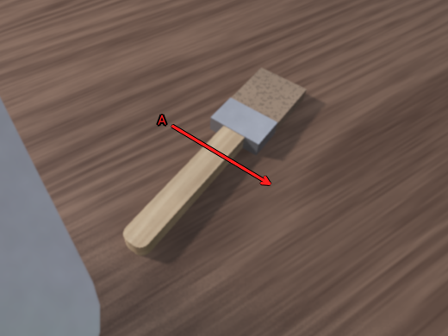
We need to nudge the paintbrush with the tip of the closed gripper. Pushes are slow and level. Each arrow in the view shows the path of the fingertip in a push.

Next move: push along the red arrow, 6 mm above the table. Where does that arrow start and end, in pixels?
From [172, 126] to [269, 183]

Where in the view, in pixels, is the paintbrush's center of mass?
[231, 138]

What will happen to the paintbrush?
It slides, and turns counterclockwise by about 40° (seen from above).
